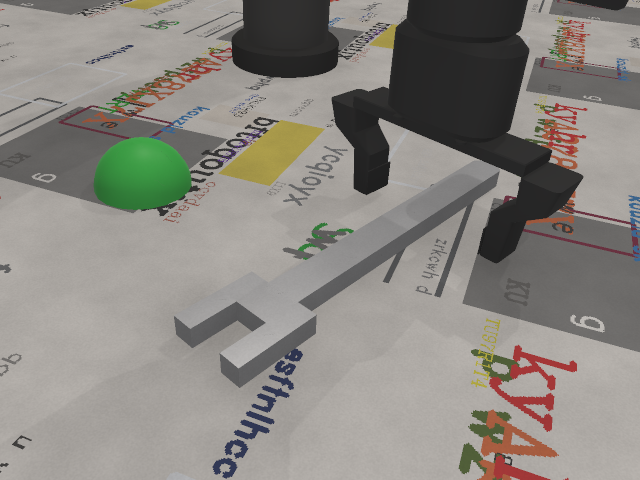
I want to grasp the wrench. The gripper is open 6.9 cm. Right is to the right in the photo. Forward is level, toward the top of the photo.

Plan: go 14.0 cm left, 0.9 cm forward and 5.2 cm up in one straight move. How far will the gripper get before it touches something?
All the way
